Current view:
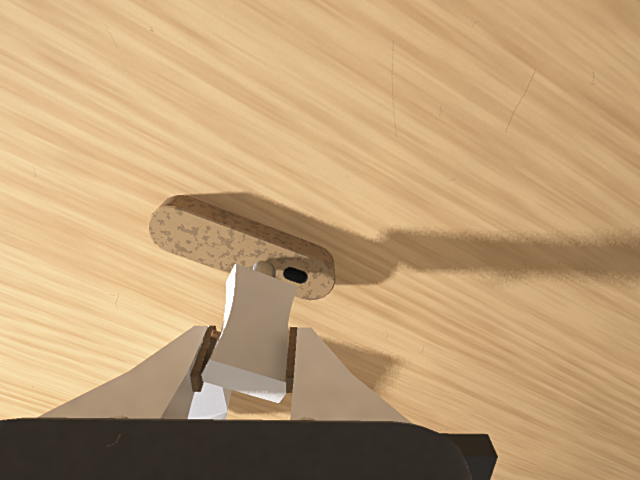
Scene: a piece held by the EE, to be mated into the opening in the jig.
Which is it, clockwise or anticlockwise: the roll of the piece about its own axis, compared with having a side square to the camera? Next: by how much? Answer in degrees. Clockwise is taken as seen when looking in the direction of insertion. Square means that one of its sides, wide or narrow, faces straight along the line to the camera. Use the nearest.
clockwise, 15.2°
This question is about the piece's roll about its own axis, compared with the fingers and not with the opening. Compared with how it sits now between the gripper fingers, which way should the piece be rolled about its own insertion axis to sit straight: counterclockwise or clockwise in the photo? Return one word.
counterclockwise
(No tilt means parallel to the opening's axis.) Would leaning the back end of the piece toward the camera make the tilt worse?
No
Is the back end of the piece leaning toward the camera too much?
No
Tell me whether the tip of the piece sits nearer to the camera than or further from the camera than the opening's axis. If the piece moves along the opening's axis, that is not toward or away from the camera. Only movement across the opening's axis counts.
nearer
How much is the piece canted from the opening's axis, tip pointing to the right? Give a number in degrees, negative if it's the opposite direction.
-1.5
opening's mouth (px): (295, 275)
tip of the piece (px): (265, 265)
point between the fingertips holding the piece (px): (253, 333)
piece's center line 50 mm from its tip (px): (246, 376)
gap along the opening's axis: 1.1 mm
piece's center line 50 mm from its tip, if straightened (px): (244, 357)
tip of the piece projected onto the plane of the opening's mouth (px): (265, 263)
